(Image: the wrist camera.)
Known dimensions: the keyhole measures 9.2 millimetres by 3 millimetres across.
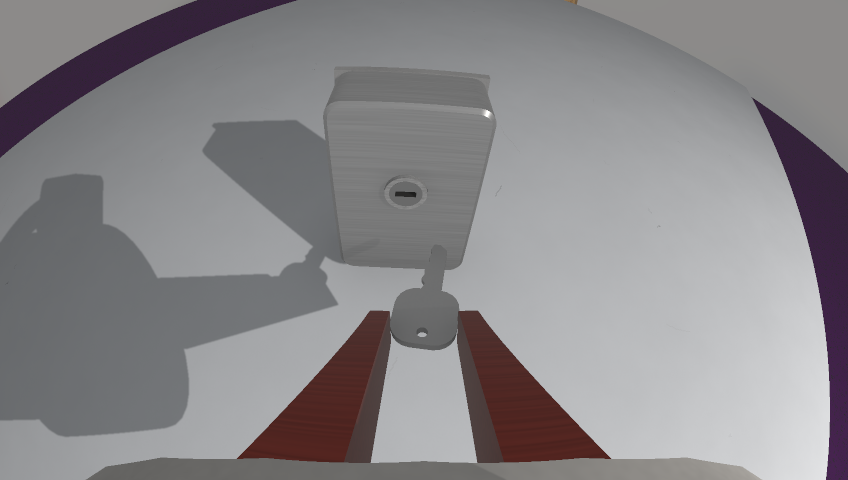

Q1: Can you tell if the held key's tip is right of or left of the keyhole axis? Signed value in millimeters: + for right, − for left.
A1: 14
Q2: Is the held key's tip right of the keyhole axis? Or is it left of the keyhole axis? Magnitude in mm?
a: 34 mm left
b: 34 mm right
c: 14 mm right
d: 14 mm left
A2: c
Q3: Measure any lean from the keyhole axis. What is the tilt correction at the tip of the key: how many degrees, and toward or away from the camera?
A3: 5° toward the camera
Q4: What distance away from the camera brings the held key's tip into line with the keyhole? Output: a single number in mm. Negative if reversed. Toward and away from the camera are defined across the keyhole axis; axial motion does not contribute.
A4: -12
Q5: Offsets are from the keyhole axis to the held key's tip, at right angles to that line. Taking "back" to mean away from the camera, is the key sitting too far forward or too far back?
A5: too far back
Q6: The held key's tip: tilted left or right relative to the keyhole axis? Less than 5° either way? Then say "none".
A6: right
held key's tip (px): (437, 246)
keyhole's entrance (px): (405, 194)
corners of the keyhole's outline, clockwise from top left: (395, 191), (416, 192), (416, 197), (395, 196)
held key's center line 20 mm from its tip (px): (431, 283)
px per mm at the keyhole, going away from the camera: 1.7
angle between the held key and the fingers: 36°
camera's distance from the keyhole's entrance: 16.2 cm
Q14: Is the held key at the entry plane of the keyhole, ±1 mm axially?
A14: no
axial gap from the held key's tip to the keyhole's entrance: 20 mm
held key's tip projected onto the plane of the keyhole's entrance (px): (436, 213)
